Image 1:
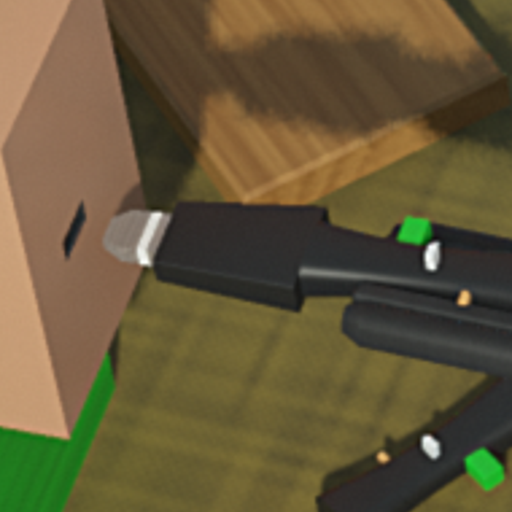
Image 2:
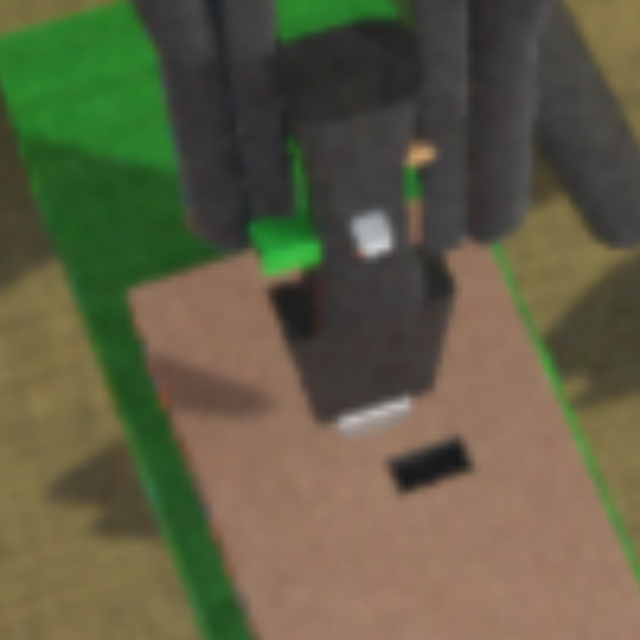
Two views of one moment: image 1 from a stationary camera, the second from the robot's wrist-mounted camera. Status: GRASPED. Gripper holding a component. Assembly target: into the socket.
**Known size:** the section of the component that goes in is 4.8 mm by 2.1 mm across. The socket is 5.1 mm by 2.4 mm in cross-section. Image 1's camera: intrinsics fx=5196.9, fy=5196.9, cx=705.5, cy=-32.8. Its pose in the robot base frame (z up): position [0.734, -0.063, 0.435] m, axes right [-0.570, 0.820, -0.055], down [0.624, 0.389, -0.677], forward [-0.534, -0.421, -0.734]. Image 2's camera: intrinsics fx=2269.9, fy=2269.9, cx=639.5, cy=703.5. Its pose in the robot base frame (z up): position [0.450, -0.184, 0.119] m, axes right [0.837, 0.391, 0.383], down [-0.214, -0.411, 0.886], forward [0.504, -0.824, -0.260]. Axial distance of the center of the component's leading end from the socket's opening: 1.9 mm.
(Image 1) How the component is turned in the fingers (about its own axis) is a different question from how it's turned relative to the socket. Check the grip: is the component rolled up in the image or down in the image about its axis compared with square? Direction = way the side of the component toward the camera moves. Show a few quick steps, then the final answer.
Across its tip, its midline runs from x=103, y=243 to x=113, y=222
Square in the fingers, that would run from x=103, y=240 to x=113, y=225
So it's rolled about 16° down in the image
So: Down
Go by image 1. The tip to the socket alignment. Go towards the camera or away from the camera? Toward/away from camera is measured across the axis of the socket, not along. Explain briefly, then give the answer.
Image 1: tip at x=108, y=233, socket at x=74, y=230
Image 2: tip at x=371, y=424, socket at x=429, y=464
Let g be the gap along the axis, d the offset away from image 1's camera, and s the offset downward in image 1
s ≈ -0.3 mm
In image 1 it looks 3.2 mm out along the axis: 0.95 g + 0.32 d = 3.2
In image 2 it looks -4.0 mm across the axis (right is positive): -0.84 d + 0.54 s = -4.0
Solving: g = 1.8 mm, d = 4.6 mm
So: Towards
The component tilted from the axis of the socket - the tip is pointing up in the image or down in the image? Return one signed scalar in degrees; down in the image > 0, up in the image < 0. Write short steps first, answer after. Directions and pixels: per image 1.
Tip at x=108, y=233
30 mm back along its center line: x=405, y=271
If it were straight, that would be at x=405, y=285
The difference has a component of 13.6 px up in the image
At about 10.58 px/mm, that's 13.6 / 10.58 = 1.3 mm
Its rear end leans asin(1.3 / 30) = 2° that way, so its tip points down in the image
So: 2
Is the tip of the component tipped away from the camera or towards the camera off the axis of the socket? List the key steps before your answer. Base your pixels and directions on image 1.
If it were straight, the component would be seen about 72° from end-on
It's seen about 70° from end-on
Its rear end leans 72 - 70 = 2° towards the camera, so its tip points away from the camera
So: Away
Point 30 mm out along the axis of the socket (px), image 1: x=373, y=282
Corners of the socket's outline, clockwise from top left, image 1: x=81, y=201, x=85, y=218, x=67, y=258, x=63, y=242
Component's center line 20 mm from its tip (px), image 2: x=362, y=296
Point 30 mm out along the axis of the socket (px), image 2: x=427, y=244
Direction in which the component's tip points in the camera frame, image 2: [-0.09, 0.26, 0.96]
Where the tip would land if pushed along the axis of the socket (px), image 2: x=371, y=436
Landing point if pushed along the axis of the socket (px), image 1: x=90, y=229
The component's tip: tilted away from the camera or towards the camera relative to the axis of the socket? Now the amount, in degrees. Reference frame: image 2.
3° away
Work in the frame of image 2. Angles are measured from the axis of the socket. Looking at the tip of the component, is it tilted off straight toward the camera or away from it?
Away
